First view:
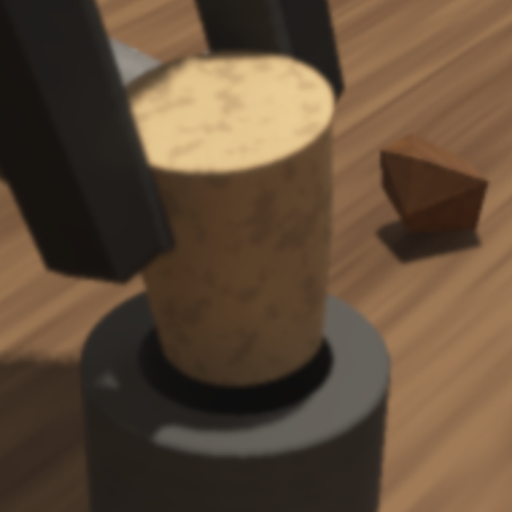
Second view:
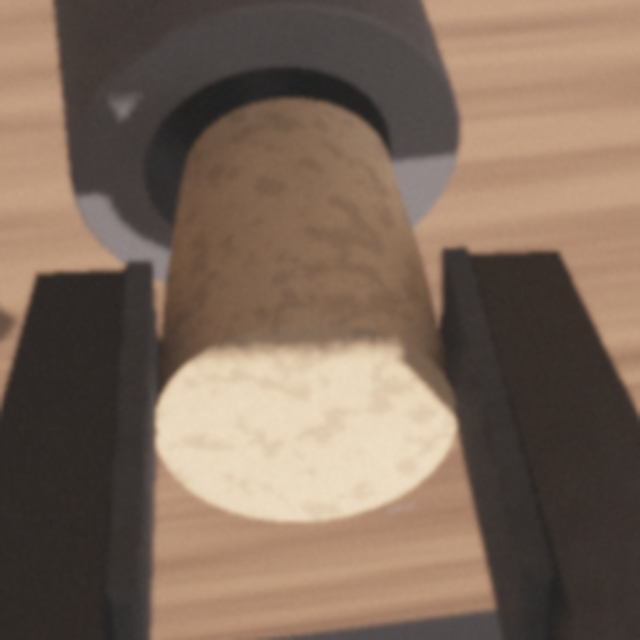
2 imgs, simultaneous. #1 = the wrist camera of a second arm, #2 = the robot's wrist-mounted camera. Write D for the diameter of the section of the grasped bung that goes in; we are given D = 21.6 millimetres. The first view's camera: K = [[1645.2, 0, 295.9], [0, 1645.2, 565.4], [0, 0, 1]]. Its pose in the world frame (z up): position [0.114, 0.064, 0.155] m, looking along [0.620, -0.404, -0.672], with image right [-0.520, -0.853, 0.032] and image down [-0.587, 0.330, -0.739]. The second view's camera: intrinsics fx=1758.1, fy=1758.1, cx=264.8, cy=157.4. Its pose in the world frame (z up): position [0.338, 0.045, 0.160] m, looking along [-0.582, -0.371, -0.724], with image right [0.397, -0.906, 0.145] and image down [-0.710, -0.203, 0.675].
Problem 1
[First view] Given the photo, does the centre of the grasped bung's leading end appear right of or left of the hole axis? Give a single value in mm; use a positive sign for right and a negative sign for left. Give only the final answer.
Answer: 0.7
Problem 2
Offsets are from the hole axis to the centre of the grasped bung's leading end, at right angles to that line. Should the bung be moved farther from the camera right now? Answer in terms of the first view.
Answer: No
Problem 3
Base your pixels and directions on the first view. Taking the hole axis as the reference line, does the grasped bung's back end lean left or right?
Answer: left
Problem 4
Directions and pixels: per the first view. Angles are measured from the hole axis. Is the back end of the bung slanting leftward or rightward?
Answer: It slants leftward.
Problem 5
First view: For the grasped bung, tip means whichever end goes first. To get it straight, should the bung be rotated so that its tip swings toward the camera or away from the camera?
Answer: Toward the camera
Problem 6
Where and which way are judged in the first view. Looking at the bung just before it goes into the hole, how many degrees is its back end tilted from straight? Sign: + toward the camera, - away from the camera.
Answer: +3.6°
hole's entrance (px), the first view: (235, 356)
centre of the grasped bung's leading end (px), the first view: (242, 333)
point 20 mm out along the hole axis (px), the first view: (237, 199)
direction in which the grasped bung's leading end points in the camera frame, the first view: [0.06, 0.69, 0.72]
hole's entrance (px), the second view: (268, 163)
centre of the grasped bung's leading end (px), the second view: (287, 179)
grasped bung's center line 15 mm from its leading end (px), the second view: (296, 301)
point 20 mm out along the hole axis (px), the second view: (304, 330)
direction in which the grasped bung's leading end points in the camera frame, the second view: [-0.04, -0.65, 0.76]
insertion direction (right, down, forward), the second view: [-0.15, -0.67, 0.72]
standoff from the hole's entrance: 2.4 mm
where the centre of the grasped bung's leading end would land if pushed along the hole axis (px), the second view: (283, 161)
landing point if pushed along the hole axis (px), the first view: (242, 350)
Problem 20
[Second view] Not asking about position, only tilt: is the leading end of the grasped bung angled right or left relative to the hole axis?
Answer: right
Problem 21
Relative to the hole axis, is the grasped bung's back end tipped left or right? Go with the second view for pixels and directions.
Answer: left
